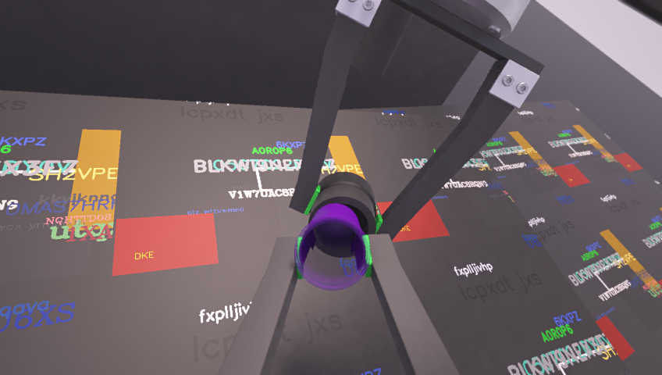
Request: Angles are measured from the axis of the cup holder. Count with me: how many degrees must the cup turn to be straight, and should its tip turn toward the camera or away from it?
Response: 12.8 degrees, toward the camera.
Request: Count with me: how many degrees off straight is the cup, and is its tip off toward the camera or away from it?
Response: 12.8 degrees, away from the camera.
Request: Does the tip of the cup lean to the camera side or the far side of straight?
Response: It leans to the far side, by 12.8°.
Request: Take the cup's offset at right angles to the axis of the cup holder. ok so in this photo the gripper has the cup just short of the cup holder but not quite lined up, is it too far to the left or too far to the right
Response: too far to the left
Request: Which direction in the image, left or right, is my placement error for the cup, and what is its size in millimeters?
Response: Left, 3.5 mm
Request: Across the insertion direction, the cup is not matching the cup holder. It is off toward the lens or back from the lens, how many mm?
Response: Toward the lens, 2.4 mm.
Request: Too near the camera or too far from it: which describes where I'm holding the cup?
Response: Too near the camera.
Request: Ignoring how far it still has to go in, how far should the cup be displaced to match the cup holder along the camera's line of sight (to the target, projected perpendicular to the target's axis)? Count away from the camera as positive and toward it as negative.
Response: +2.4 mm
